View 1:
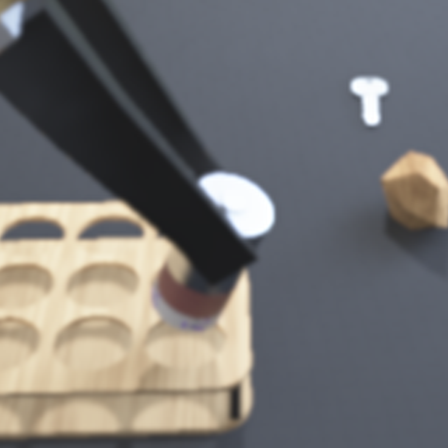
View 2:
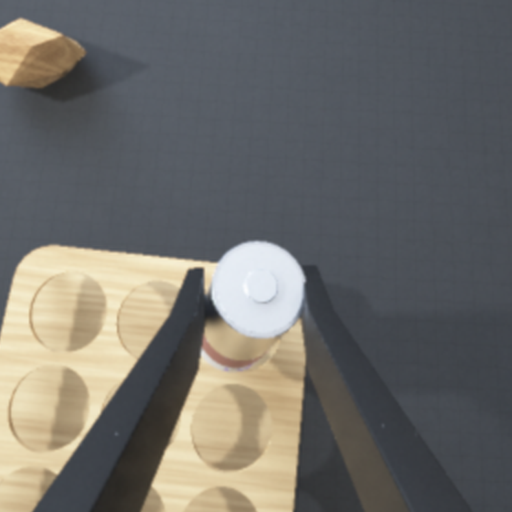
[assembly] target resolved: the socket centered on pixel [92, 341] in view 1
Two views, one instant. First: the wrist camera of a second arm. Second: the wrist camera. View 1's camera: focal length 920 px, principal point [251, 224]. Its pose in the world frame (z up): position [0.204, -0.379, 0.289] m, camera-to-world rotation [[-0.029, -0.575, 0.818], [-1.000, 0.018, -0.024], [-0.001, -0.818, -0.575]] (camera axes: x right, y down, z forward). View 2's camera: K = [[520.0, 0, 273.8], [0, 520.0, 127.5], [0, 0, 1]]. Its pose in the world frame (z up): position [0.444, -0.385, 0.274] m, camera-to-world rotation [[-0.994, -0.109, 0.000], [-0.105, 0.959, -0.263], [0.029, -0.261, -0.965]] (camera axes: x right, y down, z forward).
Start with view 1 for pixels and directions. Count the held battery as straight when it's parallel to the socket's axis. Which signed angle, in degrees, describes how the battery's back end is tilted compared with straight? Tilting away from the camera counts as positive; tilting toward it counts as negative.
-12°

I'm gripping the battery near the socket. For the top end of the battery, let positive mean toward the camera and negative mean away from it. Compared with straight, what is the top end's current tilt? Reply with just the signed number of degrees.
12

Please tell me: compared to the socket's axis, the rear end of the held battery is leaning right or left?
right

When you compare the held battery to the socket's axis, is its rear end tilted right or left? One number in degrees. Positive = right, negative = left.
18

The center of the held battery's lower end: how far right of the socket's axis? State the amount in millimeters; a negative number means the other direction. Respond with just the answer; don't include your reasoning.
33.6

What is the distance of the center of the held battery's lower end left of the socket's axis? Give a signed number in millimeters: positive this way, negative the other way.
-33.6
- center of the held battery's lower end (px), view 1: [186, 303]
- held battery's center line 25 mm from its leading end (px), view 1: [208, 256]
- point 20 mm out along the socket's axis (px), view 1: [86, 297]
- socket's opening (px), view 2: [231, 427]
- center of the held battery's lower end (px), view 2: [232, 331]
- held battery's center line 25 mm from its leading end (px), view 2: [244, 311]
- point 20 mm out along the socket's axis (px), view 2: [228, 446]
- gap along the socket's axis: 14.2 mm
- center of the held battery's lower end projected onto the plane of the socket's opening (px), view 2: [234, 326]
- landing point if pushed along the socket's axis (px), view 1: [188, 333]
